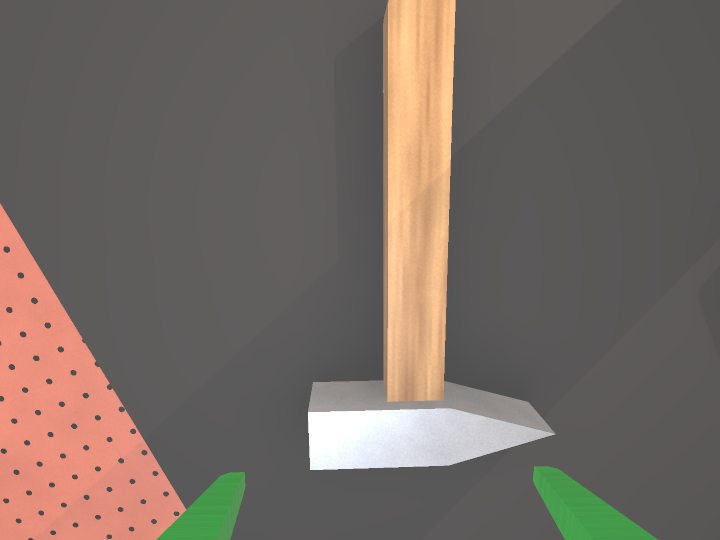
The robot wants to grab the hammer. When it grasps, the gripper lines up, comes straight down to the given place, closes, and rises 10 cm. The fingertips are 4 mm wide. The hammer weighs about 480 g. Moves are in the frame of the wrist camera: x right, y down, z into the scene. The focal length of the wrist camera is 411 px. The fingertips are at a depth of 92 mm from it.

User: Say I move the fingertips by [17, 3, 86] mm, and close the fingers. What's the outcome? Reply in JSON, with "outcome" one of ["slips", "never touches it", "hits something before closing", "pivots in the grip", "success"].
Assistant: {"outcome": "success"}

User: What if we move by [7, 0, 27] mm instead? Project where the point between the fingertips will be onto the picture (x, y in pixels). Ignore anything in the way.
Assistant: [409, 430]

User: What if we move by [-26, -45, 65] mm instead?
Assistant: [310, 274]
